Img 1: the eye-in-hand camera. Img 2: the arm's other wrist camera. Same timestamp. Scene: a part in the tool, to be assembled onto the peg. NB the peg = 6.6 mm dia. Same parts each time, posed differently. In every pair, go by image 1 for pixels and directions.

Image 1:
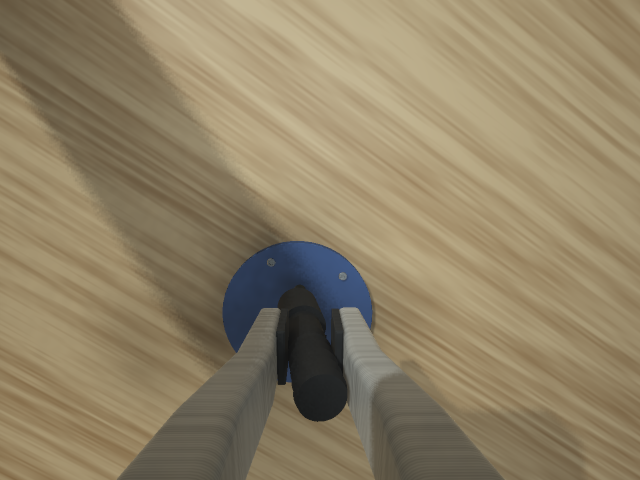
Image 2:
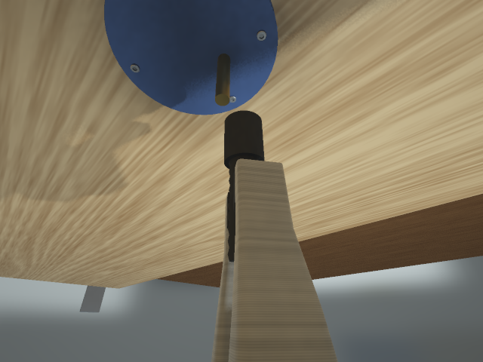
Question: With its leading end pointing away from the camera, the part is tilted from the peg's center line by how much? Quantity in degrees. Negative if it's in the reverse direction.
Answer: 2.7
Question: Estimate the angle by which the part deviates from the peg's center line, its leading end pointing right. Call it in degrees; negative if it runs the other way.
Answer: -7.8
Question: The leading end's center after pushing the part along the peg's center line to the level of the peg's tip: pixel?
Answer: (298, 295)
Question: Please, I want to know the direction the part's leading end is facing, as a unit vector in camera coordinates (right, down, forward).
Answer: [-0.14, -0.16, 0.98]

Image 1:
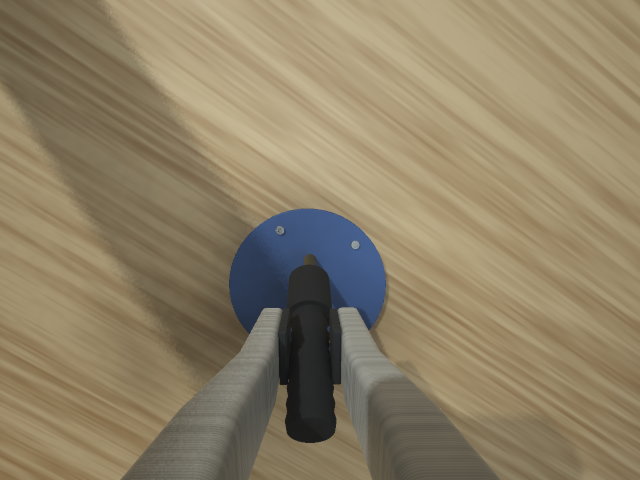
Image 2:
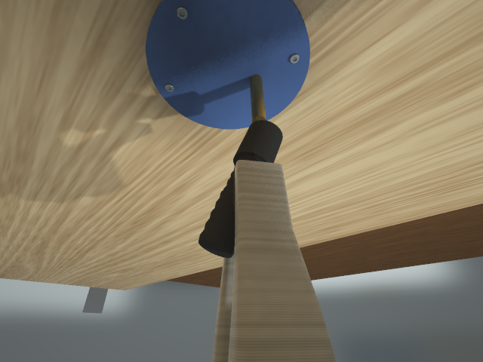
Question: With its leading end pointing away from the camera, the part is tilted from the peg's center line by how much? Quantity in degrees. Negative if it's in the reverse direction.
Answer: -21.2
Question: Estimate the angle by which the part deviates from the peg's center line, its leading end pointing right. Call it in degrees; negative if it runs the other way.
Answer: -0.6
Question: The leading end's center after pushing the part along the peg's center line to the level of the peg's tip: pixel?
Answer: (309, 274)
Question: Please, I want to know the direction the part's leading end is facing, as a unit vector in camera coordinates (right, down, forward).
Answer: [-0.01, -0.53, 0.85]

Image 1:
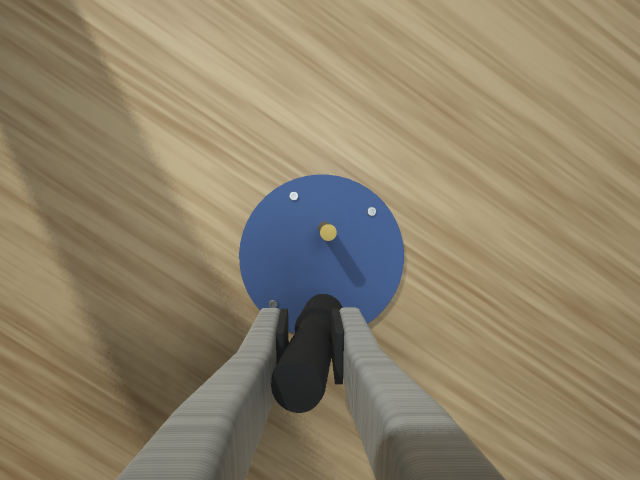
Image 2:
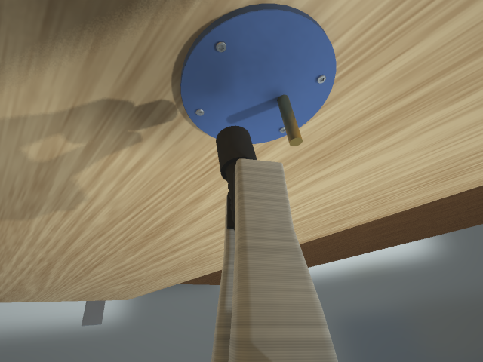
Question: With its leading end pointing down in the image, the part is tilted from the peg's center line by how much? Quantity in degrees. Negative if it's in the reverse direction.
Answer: 1.5
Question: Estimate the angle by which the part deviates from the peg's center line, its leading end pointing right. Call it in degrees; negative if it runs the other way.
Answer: 8.8
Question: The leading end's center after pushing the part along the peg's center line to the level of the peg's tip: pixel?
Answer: (323, 312)
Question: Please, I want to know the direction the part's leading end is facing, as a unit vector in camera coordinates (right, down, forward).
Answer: [0.15, -0.06, 0.99]

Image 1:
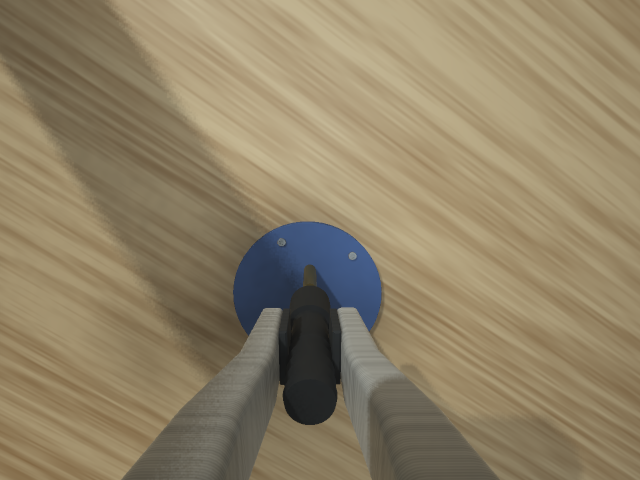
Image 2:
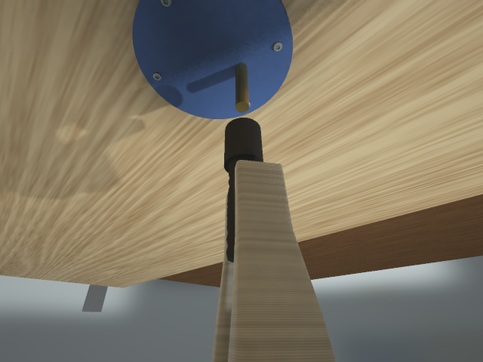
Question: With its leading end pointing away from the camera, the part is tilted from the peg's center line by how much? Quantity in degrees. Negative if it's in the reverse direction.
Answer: 0.0
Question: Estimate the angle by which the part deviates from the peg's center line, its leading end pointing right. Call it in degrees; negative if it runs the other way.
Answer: 0.0
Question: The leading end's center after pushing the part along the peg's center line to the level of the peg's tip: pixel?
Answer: (309, 290)
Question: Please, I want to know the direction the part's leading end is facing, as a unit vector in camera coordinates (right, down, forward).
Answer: [0.00, -0.19, 0.98]

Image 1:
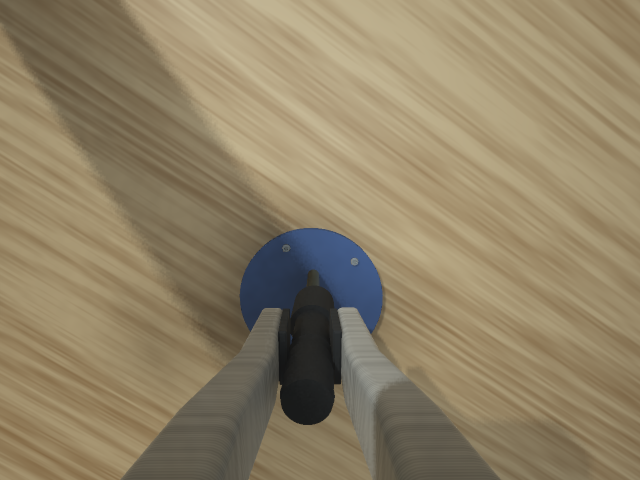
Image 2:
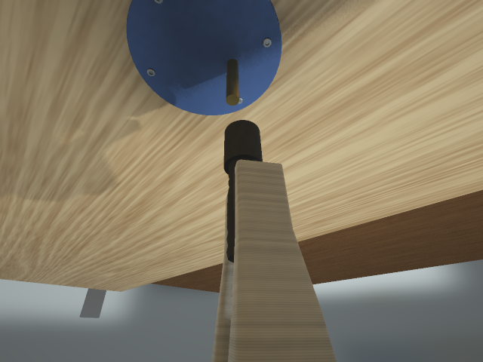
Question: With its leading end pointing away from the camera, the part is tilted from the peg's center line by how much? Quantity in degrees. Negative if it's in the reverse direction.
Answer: 0.0
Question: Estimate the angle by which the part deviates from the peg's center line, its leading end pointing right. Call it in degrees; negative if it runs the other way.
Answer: 1.3
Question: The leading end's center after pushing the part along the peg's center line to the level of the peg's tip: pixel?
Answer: (314, 286)
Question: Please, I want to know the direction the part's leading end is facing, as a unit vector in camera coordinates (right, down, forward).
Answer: [0.04, -0.19, 0.98]

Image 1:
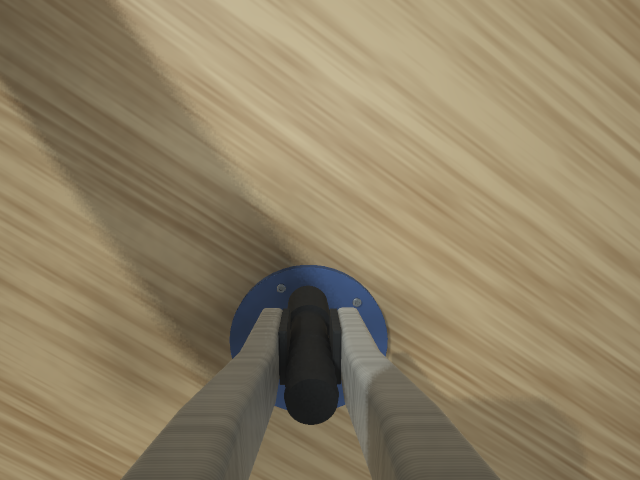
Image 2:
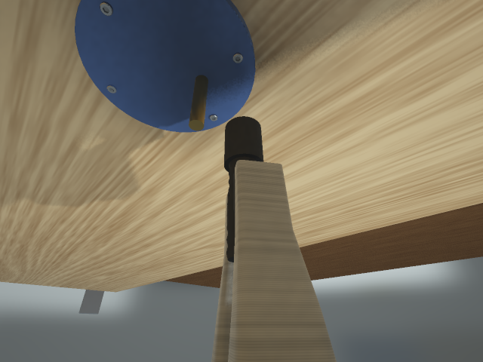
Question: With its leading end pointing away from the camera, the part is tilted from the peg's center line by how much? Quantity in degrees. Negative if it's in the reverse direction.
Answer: 0.2
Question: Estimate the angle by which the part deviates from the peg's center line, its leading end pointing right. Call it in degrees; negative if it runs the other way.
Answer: -1.2
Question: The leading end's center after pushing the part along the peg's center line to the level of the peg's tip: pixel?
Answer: (307, 303)
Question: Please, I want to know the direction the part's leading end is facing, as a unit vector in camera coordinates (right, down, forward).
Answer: [-0.03, -0.19, 0.98]
